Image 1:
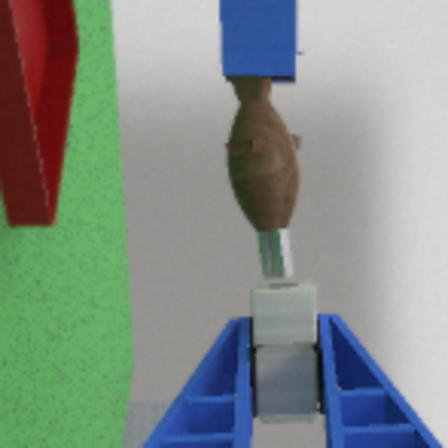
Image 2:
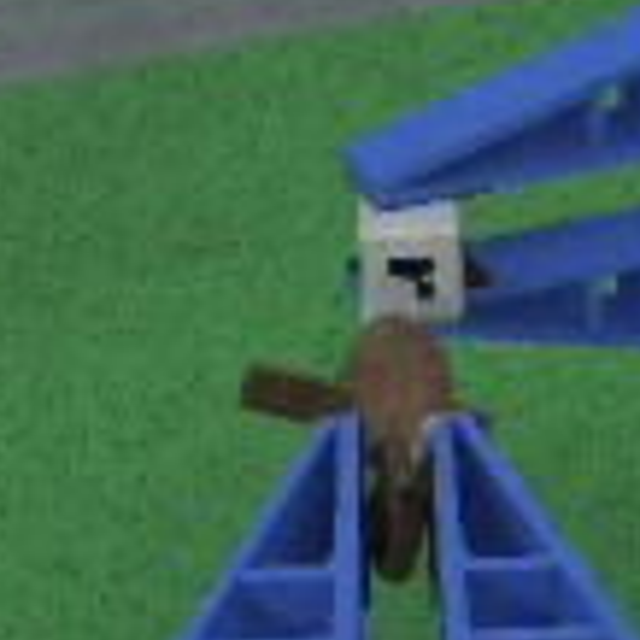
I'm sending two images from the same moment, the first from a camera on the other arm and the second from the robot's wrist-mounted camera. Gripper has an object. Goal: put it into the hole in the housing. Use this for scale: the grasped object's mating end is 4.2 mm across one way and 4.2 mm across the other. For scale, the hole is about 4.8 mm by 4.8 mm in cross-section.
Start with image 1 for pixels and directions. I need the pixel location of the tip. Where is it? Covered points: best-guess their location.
(278, 277)
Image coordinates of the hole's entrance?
(283, 286)
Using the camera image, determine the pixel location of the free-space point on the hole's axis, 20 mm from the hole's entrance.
(279, 172)
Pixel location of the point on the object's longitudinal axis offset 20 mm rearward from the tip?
(263, 166)
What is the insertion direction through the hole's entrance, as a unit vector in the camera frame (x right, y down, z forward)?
[0.03, 0.99, 0.11]
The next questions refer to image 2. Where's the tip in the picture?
(391, 291)
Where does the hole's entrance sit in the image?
(410, 278)
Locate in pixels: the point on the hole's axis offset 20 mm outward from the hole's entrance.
(414, 362)
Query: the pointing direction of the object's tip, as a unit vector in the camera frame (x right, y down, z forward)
[-0.09, -0.57, 0.82]
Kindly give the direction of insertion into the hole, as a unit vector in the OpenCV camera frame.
[-0.09, -0.48, 0.87]
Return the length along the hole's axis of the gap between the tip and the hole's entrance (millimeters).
1.4
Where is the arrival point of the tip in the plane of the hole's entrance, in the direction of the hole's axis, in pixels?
(391, 286)
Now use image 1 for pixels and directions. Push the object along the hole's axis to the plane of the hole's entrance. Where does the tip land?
(279, 285)
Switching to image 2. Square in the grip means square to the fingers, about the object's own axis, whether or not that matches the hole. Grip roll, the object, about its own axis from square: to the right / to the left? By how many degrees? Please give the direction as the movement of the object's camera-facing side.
Unclear from this view: probably between 2° right and 39° right. I'd look again from closer, or from another side.
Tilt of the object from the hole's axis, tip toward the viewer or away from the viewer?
toward
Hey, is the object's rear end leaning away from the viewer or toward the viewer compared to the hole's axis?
away
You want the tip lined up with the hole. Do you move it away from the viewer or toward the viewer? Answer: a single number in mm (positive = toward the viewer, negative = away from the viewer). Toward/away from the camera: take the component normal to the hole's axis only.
0.8
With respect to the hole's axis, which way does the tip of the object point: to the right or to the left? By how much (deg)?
0°
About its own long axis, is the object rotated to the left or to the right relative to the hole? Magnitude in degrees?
Unclear from this view: probably between 1° right and 38° right. A closer look or another angle would help.
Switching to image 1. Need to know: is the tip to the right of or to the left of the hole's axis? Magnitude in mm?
0.8 mm left
